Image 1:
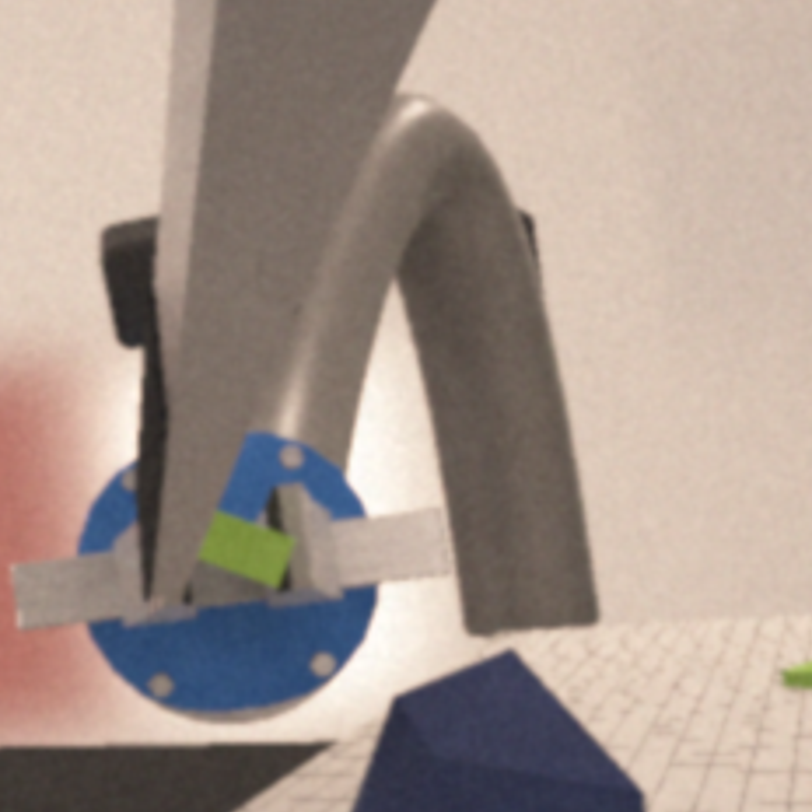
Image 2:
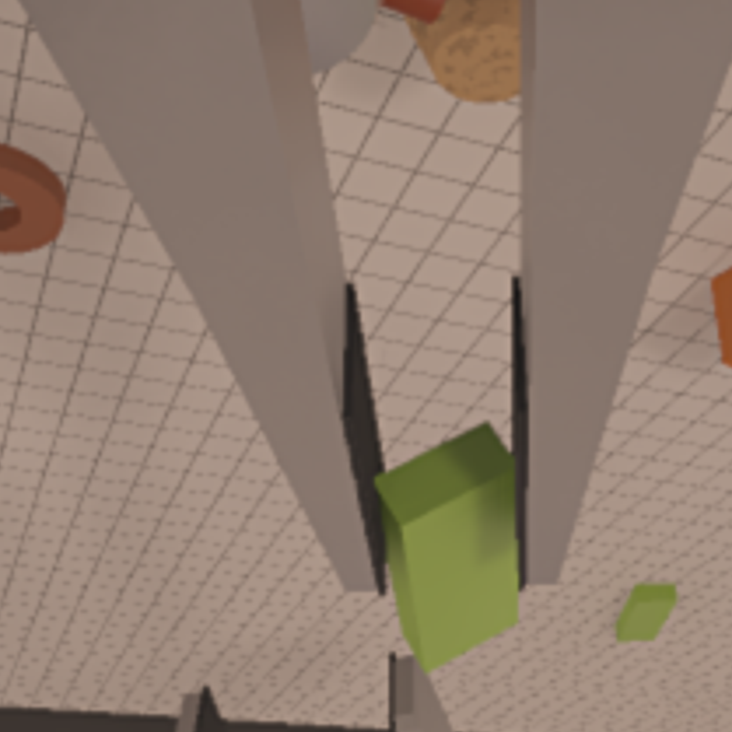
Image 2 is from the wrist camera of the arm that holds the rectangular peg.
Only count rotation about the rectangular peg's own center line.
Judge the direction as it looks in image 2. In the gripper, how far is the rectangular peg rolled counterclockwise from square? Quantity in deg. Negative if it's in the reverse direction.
28
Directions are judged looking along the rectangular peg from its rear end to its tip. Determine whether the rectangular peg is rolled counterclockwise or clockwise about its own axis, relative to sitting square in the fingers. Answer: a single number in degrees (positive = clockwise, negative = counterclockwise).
-28
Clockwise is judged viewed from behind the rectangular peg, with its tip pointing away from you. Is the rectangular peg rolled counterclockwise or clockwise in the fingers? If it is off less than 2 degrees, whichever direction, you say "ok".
counterclockwise
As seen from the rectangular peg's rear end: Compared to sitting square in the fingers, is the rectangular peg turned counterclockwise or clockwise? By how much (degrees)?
28 degrees counterclockwise
